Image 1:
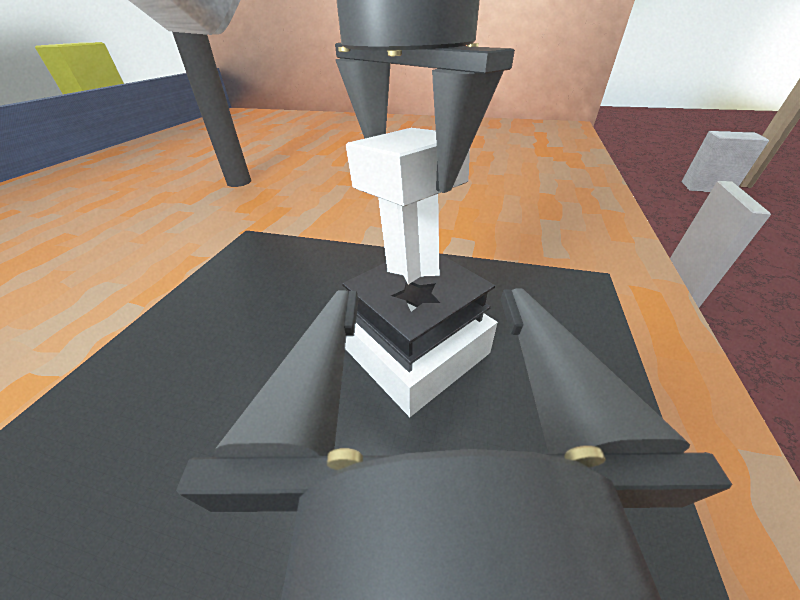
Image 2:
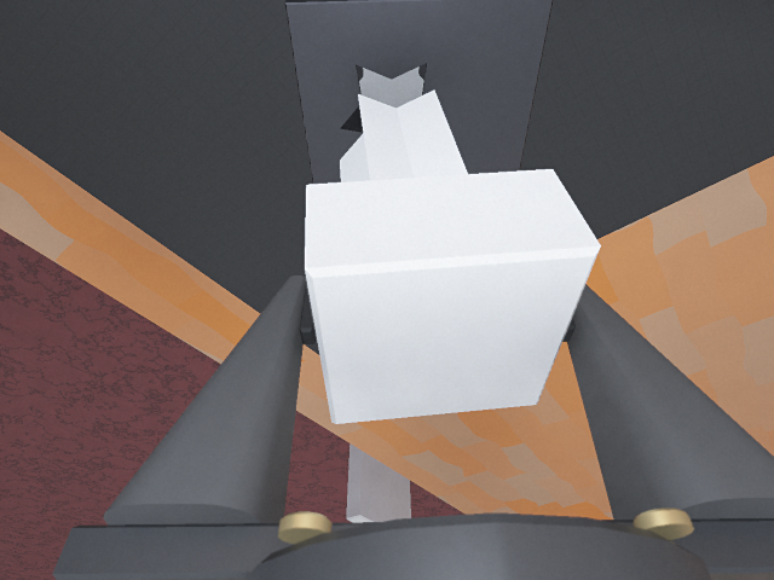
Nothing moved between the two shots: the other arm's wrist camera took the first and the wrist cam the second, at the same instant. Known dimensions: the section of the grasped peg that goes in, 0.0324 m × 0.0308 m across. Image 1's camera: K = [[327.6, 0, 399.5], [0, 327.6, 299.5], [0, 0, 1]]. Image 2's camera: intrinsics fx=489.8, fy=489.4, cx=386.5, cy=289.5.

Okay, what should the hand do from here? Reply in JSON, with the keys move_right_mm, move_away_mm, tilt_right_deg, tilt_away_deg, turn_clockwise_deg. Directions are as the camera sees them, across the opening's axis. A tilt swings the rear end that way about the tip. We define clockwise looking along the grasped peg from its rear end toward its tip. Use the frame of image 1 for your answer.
{"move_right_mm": 1.4, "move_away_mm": 0.2, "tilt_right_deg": 4, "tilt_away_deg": -4, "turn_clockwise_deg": -1}
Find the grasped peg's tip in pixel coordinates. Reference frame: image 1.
(414, 269)
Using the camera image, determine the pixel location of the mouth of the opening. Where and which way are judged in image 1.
(416, 294)
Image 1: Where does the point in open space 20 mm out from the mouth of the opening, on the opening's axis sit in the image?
(417, 269)
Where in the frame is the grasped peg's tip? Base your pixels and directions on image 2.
(396, 140)
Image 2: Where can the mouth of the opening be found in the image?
(392, 110)
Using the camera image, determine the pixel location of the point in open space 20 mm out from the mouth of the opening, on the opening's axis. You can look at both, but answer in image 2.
(393, 143)
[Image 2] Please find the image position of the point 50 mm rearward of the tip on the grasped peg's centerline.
(423, 259)
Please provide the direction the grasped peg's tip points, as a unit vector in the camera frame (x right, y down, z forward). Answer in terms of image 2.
[-0.10, -0.71, 0.69]
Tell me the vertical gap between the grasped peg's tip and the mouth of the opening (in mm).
20.3 mm
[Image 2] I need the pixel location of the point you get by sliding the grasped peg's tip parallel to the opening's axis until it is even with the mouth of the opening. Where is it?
(394, 107)
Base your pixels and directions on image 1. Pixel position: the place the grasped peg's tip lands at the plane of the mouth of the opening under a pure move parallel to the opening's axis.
(414, 294)
